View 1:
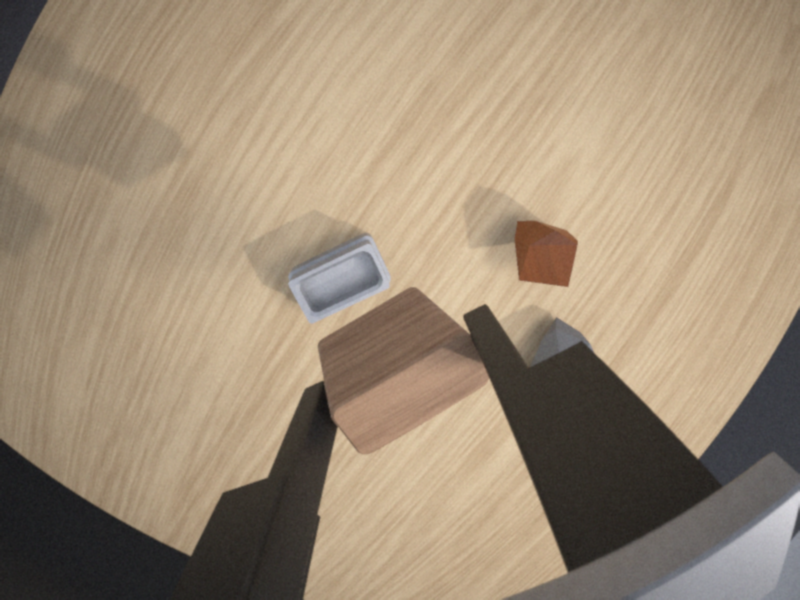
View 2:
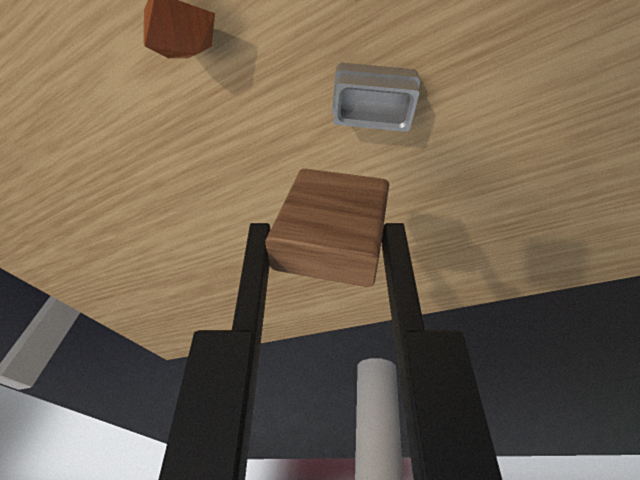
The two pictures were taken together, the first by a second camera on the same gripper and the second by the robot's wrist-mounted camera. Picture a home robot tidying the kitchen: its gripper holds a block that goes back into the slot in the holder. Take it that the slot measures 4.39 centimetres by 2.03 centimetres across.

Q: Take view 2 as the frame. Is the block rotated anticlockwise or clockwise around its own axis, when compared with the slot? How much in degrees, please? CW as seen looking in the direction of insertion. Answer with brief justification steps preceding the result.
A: Across its leading end, its midline runs from (300, 183) to (386, 195)
Matched to the slot, that would run from (300, 181) to (385, 197)
So it's rolled about 3° anticlockwise
=> 3 degrees anticlockwise
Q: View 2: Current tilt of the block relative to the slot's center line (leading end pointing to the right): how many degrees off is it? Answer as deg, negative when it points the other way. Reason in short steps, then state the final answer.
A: Leading end at (342, 189)
30 mm back along its center line: (329, 231)
If it were straight, that would be at (339, 234)
The difference has a component of 9.2 px to the left
At about 2.4 px/mm, that's 9.2 / 2.4 = 3.8 mm
Its back end leans asin(3.8 / 30) = 7° that way, so its leading end points to the right
=> 7
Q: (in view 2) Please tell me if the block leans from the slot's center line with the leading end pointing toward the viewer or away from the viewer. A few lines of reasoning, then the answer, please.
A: Leading end at (342, 189)
30 mm back along its center line: (329, 231)
If it were straight, that would be at (339, 234)
The difference has a component of 2.6 px toward the viewer
At about 1.67 px/mm, that's 2.6 / 1.67 = 1.6 mm
Its back end leans asin(1.6 / 30) = 3° that way, so its leading end points away from the viewer
=> away
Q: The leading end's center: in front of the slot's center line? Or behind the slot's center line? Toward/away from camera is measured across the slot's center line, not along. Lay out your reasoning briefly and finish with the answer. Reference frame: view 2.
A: View 2: leading end at (342, 189), slot at (374, 108)
View 1: leading end at (377, 333), slot at (339, 284)
Let g be the gap along the axis, d the offset away from view 2's camera, and s the offset to the right in view 2
s ≈ -16.5 mm
In view 2 it looks 35.0 mm out along the axis: 0.44 g + 0.89 d + 0.07 s = 35.0
In view 1 it looks 16.9 mm out along the axis: 0.27 g - 0.77 d + 0.58 s = 16.9
Solving: g = 88.8 mm, d = -3.3 mm
=> in front
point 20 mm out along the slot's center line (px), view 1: (338, 295)
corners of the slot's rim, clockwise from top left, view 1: (296, 285), (366, 252), (381, 283), (313, 315)
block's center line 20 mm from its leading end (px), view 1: (389, 355)
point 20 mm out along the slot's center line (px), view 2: (375, 123)
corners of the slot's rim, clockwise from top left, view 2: (342, 89), (411, 96), (404, 125), (339, 119)
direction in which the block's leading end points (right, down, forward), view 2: [0.22, -0.68, 0.70]
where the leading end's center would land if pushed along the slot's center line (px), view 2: (349, 104)
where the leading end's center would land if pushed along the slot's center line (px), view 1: (366, 274)
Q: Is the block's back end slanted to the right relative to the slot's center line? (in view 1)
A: yes
